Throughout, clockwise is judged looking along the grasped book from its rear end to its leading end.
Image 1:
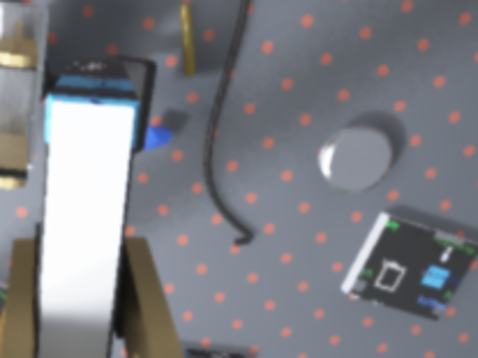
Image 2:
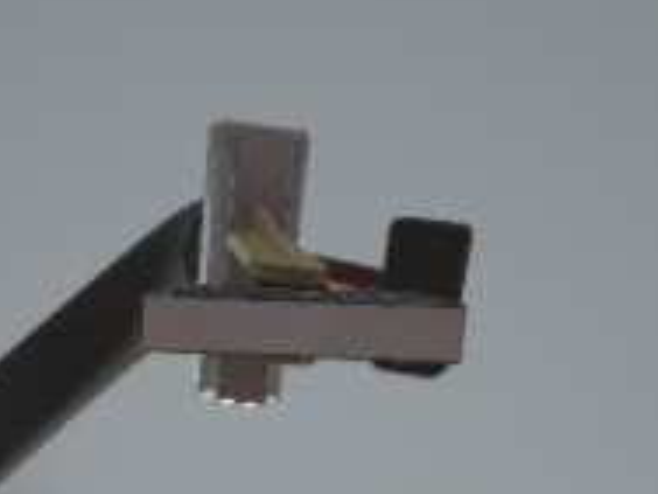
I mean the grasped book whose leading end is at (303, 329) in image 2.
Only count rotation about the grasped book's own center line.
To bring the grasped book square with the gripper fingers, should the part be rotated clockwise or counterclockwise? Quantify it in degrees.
counterclockwise, 4°
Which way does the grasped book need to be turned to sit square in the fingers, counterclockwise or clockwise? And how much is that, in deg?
counterclockwise, 4°
